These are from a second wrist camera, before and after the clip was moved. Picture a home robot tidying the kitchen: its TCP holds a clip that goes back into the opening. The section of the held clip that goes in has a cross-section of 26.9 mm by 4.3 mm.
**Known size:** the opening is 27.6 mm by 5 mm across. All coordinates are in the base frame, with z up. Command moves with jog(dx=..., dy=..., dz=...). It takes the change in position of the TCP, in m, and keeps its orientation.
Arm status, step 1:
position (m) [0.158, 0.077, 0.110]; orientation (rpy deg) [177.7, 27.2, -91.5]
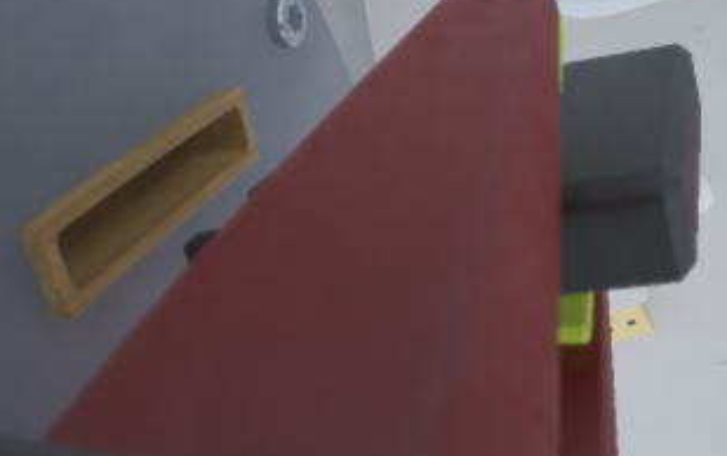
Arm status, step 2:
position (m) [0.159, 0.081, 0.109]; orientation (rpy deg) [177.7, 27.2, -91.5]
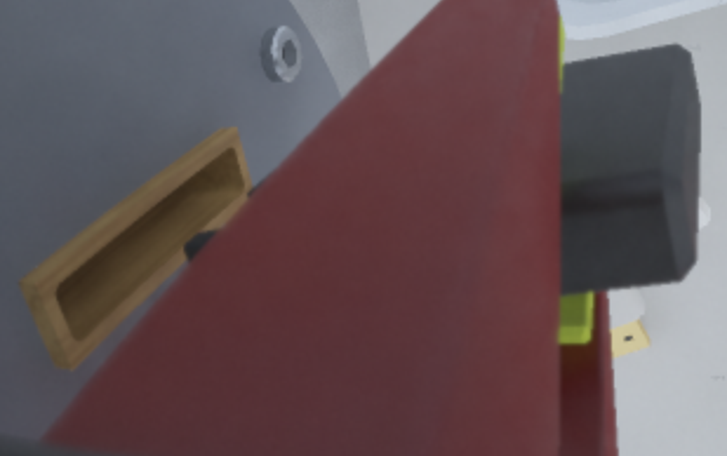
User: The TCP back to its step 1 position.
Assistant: jog(dx=-0.001, dy=-0.004, dz=0.001)
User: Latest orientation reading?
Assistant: [177.7, 27.2, -91.5]
